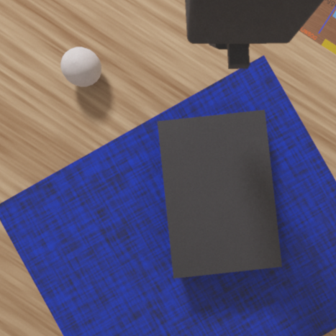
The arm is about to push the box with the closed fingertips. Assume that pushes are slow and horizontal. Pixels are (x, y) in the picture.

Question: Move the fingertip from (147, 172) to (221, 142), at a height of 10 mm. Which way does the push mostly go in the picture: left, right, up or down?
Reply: right

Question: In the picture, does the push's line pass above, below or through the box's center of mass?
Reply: Above it

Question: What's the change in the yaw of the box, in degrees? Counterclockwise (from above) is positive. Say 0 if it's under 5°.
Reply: -36
